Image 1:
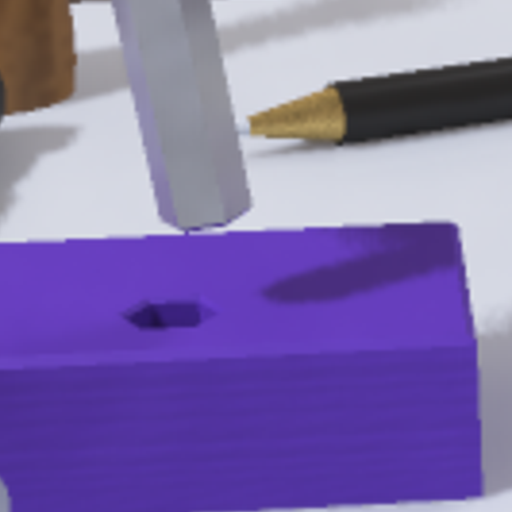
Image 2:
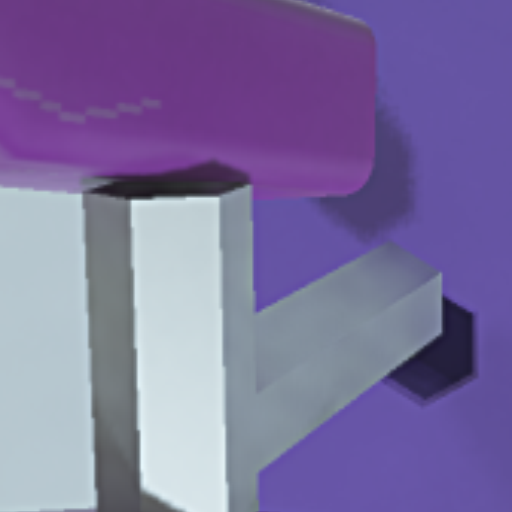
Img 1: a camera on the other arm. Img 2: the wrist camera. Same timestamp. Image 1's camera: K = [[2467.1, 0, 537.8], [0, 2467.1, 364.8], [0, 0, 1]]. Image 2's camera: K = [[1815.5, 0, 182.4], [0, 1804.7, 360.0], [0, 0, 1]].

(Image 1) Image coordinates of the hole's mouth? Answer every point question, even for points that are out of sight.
[171, 311]
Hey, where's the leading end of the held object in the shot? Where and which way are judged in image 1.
[207, 218]
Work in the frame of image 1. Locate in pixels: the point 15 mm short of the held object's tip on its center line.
[173, 59]
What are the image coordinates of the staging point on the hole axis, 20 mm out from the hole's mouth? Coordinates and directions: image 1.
[153, 101]
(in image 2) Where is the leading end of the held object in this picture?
[392, 298]
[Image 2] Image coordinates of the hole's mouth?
[422, 342]
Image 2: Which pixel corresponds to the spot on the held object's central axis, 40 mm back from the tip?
[157, 449]
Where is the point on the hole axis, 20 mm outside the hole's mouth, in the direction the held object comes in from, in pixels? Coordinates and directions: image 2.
[333, 370]
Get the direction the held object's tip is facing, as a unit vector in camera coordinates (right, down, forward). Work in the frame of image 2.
[0.40, -0.22, 0.89]
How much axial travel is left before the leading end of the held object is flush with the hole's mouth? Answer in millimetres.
9.1 mm
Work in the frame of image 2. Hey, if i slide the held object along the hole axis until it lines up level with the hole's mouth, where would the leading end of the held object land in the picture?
[429, 290]
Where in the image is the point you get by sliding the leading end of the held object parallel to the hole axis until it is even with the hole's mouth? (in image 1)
[214, 311]
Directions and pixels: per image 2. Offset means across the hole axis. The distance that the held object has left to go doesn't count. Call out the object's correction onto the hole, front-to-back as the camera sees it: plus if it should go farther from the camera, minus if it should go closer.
+1.6 mm
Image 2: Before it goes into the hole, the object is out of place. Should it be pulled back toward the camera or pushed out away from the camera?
Pushed out
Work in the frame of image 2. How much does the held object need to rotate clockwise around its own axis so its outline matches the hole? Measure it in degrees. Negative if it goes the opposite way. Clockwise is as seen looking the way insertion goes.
-2.5
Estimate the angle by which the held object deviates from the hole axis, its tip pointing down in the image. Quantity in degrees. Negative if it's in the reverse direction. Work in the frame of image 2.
-7.1
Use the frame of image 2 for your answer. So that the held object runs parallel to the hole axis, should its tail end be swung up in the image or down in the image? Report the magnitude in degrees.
up, 7.1°
